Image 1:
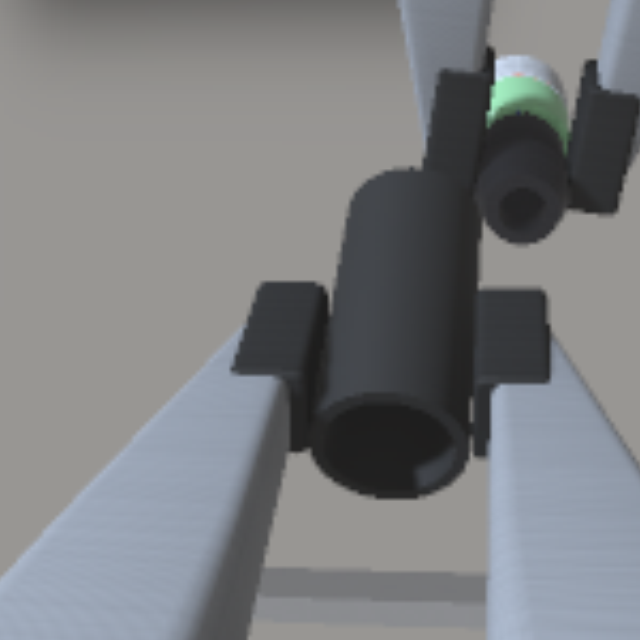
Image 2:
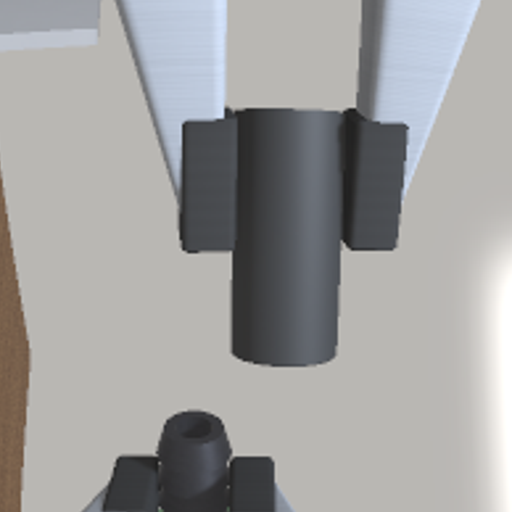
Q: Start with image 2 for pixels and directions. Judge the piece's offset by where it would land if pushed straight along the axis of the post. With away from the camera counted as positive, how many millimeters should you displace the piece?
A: 4.0 mm
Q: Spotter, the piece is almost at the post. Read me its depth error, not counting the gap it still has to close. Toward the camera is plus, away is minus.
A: +4.0 mm
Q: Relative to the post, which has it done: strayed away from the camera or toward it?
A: toward
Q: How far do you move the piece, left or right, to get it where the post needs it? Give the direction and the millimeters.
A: 14.7 mm left
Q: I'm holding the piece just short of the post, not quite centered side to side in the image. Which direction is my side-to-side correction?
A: Leftward.
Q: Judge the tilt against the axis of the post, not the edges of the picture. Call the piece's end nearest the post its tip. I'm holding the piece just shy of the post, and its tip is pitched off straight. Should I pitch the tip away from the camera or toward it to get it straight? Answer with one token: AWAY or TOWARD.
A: AWAY
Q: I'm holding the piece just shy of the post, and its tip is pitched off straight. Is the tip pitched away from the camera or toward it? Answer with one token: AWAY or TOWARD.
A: TOWARD
